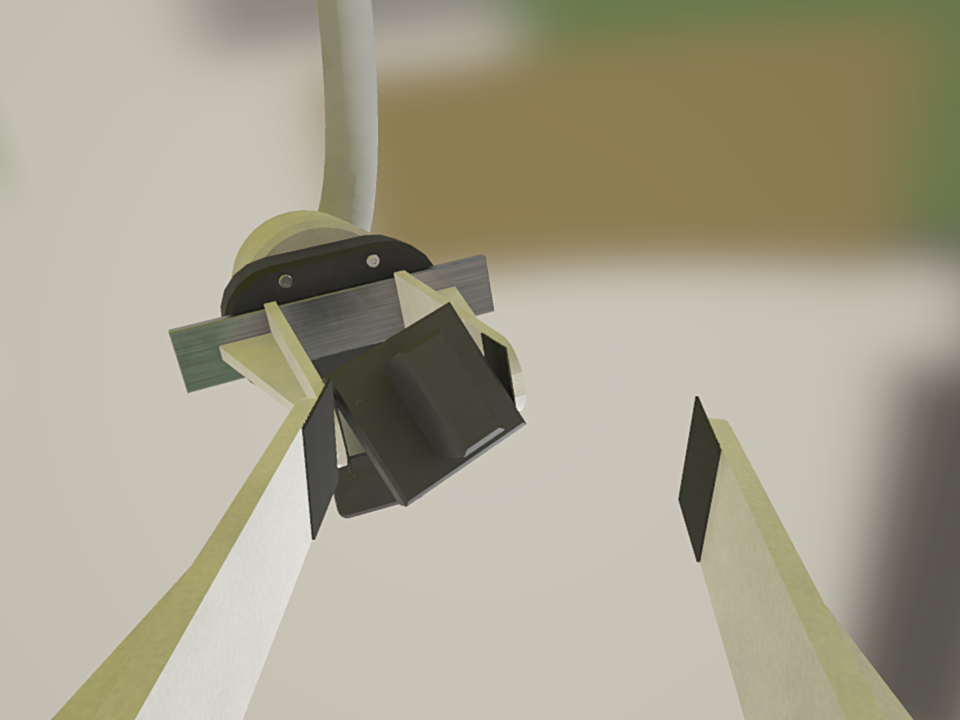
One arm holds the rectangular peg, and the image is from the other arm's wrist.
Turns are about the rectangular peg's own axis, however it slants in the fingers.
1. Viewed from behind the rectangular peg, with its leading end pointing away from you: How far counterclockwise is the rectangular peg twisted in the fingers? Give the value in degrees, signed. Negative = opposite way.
-16
